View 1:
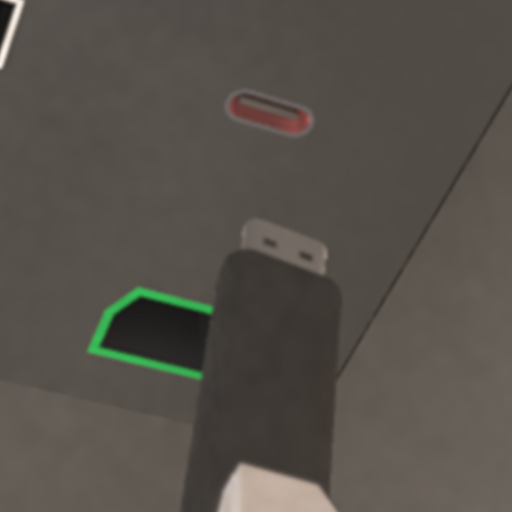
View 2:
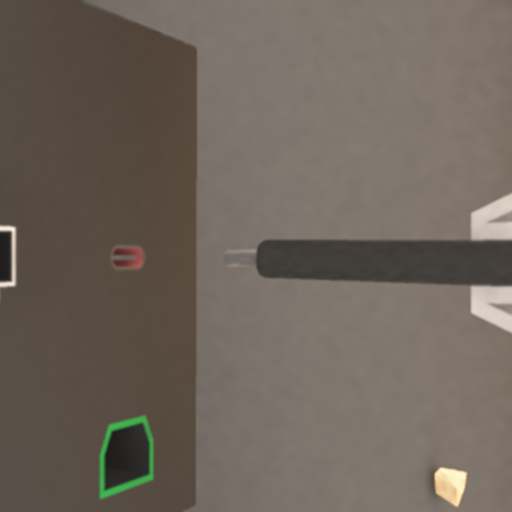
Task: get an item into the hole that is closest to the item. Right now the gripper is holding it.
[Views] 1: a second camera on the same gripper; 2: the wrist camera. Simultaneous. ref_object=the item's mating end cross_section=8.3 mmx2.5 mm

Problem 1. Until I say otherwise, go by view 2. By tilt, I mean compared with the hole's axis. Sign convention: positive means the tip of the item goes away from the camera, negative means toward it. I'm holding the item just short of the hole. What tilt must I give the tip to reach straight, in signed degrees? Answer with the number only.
-8.9
